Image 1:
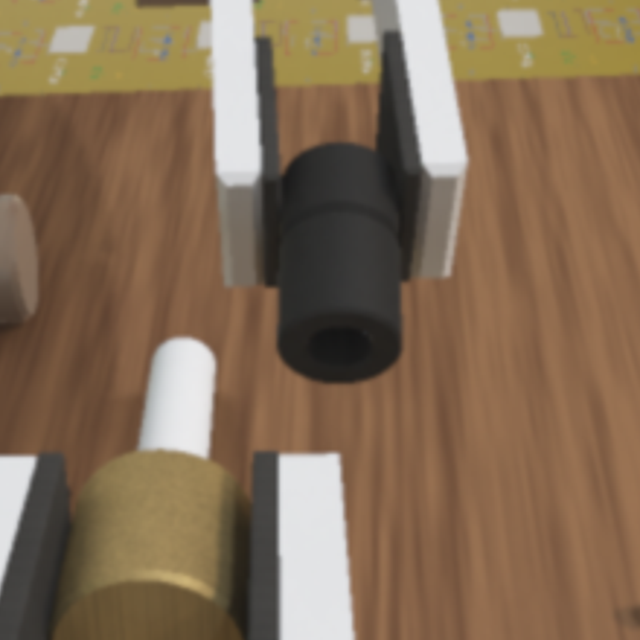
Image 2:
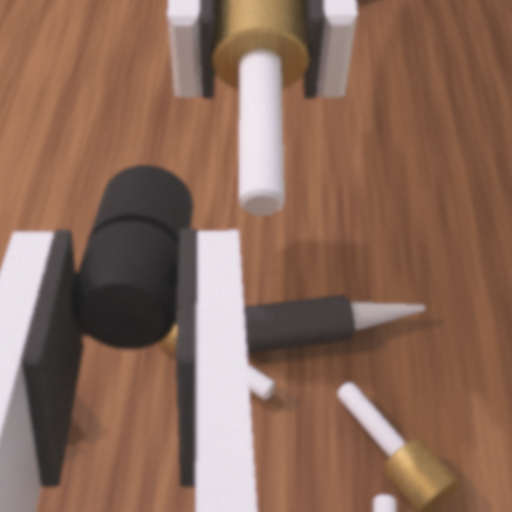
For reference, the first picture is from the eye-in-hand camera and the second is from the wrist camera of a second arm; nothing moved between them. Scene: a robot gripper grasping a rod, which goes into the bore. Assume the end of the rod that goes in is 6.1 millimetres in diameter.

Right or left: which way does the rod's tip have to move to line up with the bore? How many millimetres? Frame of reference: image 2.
left, 15.2 mm

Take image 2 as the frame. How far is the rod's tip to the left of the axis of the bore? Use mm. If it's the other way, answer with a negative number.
-15.2

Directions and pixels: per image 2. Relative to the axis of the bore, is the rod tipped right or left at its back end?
left

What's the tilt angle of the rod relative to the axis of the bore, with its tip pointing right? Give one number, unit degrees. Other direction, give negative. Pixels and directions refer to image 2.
4

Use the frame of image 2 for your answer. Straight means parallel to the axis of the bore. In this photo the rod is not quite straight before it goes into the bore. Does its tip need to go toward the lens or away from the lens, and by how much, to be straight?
Toward the lens, 24°
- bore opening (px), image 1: [339, 349]
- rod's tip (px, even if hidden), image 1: [184, 362]
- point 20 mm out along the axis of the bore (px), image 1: [341, 528]
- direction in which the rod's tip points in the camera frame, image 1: [0.01, -0.52, 0.85]
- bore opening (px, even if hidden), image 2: [148, 203]
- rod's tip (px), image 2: [261, 205]
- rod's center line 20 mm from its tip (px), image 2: [260, 94]
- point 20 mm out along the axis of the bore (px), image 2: [163, 135]
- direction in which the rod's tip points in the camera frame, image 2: [-0.04, 0.82, -0.57]
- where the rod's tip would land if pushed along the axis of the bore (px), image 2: [261, 210]
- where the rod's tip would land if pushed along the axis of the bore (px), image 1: [185, 352]

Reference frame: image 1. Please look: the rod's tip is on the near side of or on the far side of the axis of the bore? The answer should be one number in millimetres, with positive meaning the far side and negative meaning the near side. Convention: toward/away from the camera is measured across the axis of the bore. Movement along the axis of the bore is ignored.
1.3

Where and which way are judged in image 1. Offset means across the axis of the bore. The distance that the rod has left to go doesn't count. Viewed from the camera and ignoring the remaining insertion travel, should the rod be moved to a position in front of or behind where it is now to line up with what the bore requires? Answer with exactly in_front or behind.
in_front

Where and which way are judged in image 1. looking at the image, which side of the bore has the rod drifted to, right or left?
left

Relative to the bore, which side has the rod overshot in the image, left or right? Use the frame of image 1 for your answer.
Left
